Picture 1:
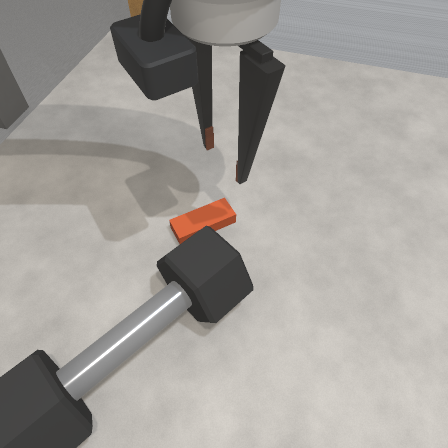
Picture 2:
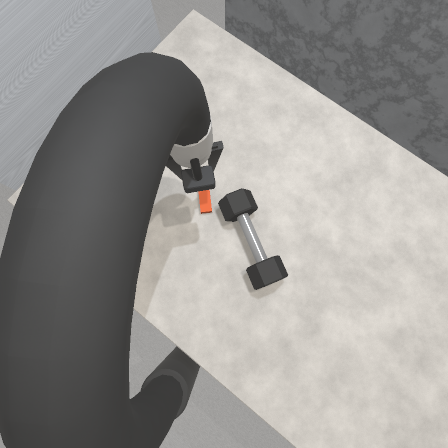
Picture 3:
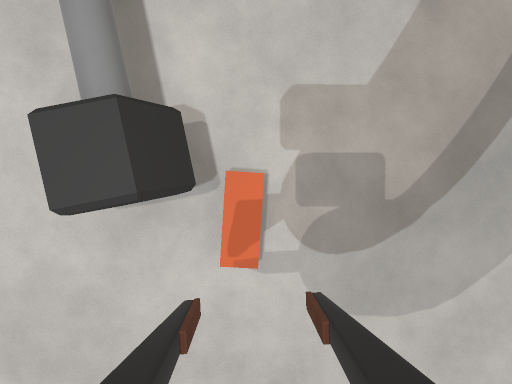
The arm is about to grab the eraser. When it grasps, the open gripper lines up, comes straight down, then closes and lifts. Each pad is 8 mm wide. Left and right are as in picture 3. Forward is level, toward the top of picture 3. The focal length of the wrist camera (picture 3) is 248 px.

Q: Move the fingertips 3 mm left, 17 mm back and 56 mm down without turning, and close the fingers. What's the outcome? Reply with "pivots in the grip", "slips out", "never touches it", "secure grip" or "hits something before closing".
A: never touches it

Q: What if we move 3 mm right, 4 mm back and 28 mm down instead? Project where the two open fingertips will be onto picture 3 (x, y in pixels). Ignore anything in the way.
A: (217, 287) and (300, 282)
